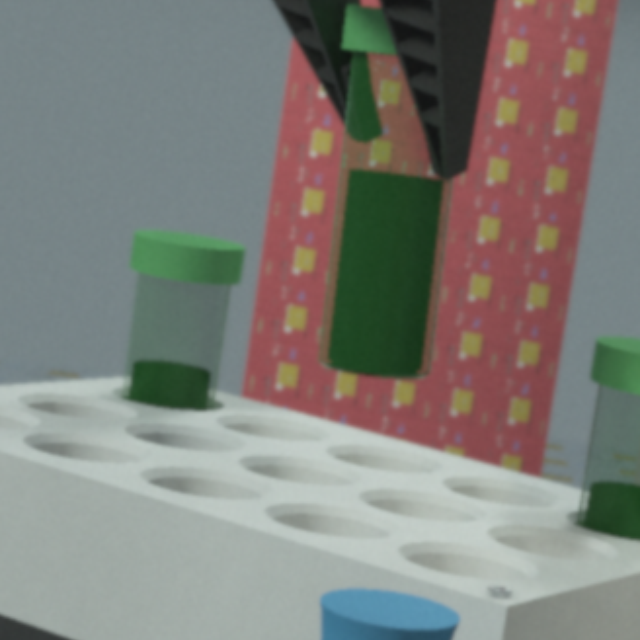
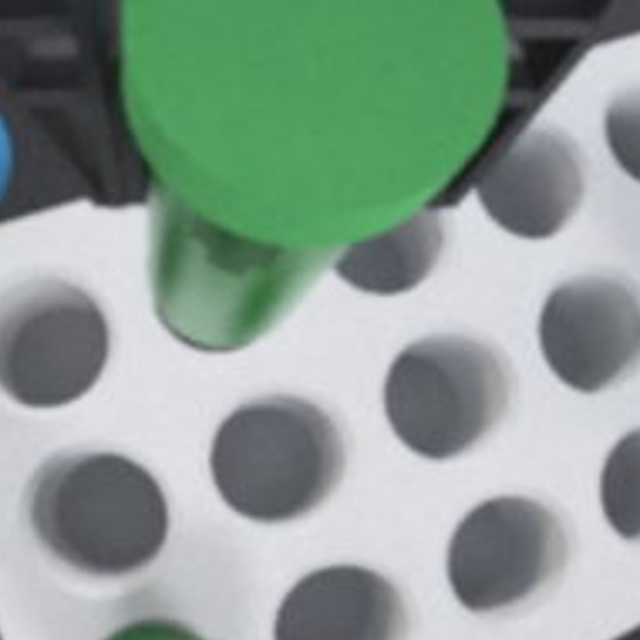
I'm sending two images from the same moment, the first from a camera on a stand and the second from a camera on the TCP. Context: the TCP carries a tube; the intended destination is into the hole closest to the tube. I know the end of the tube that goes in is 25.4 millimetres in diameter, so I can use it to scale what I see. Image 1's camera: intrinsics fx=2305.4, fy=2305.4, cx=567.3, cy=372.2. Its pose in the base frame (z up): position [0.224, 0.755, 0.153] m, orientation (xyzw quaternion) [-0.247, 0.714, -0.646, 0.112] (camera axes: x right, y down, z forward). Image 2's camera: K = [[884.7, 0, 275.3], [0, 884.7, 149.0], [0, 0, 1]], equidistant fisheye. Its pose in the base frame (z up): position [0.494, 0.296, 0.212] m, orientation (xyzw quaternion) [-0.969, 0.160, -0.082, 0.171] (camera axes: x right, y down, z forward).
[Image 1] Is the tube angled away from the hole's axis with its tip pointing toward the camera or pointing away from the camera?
toward
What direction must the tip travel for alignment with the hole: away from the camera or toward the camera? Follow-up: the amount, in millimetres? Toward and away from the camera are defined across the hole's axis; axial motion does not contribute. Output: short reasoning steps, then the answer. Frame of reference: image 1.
Image 1: tip at (373, 370), hole at (332, 520)
Image 2: tip at (224, 270), hole at (217, 285)
Let g be the gap along the axis, d the offset away from image 1's camera, and s the offset to the right in image 1
s ≈ 4.1 mm
In image 1 it looks 34.7 mm out along the axis: 0.98 g + 0.22 d = 34.7
In image 2 it looks 0.6 mm across the axis (right is positive): 0.9 d - 0.44 s = 0.6
Solving: g = 34.8 mm, d = 2.7 mm
=> 2.7 mm toward
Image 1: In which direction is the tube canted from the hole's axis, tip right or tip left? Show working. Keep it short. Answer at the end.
Tip at (373, 370)
50 mm back along its center line: (399, 150)
If it were straight, that would be at (406, 151)
The difference has a component of 7.4 px left
At about 4.49 px/mm, that's 7.4 / 4.49 = 1.6 mm
Its tail end leans asin(1.6 / 50) = 2° that way, so its tip points right
=> right
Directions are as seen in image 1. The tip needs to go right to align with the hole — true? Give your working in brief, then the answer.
Tip at (373, 370), hole at (332, 520)
Gap along the axis ≈ 35.0 mm
Pushed straight in, it lands at (351, 520)
Its miss has a component of 18.2 px right
Scale that way ≈ 4.41 px/mm
Offset = 18.2 / 4.41 = 4.1 mm
=> no
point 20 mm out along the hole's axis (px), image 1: (345, 434)
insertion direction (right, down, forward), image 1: [-0.16, 0.98, 0.14]
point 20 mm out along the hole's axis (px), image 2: (221, 262)
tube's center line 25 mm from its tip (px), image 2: (241, 226)
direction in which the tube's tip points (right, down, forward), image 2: [-0.15, 0.36, 0.92]
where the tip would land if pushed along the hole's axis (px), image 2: (215, 310)
